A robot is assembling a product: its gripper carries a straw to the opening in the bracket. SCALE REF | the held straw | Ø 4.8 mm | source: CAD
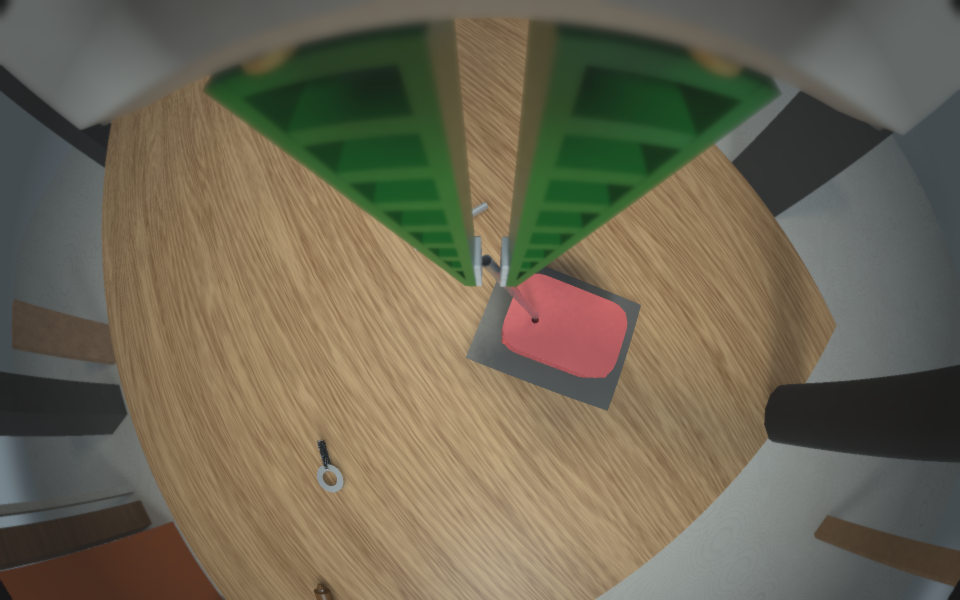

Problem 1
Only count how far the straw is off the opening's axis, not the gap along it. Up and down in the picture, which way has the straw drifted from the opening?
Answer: Up

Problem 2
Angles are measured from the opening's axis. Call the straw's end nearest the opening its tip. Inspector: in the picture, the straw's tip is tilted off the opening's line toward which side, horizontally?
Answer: Right

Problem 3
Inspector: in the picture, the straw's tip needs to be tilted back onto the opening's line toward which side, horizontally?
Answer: Left
